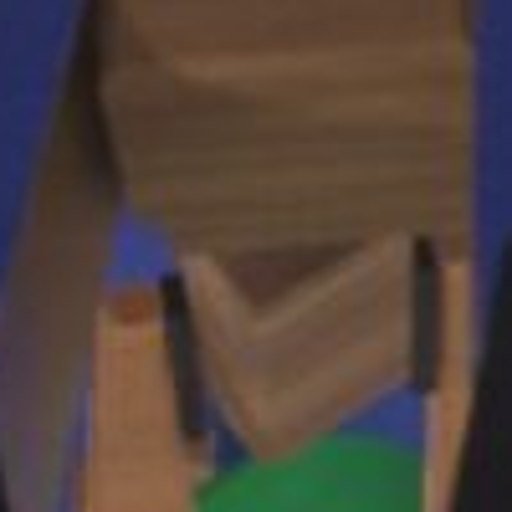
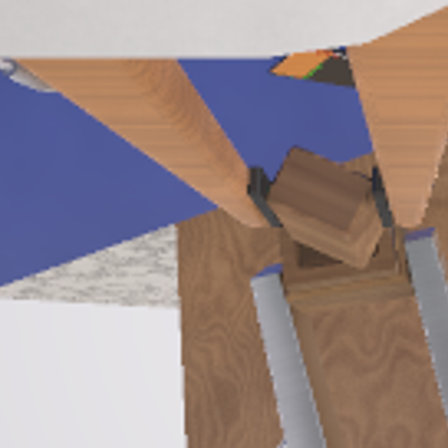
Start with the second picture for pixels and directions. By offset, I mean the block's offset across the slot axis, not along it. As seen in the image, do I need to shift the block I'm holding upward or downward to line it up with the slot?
upward

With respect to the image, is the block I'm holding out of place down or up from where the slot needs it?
down

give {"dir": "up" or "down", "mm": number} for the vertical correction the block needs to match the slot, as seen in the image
{"dir": "up", "mm": 1}

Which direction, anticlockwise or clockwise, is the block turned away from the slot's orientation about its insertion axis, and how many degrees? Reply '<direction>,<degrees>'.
clockwise,33

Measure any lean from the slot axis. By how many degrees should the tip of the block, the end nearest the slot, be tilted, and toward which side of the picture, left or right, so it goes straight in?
3° to the right

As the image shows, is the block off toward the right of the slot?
Yes

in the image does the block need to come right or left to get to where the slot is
left

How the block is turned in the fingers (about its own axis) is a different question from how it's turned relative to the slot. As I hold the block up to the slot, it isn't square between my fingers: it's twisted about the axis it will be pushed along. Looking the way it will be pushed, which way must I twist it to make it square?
Counterclockwise

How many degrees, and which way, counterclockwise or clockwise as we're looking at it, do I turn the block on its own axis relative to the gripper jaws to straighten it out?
24 degrees counterclockwise
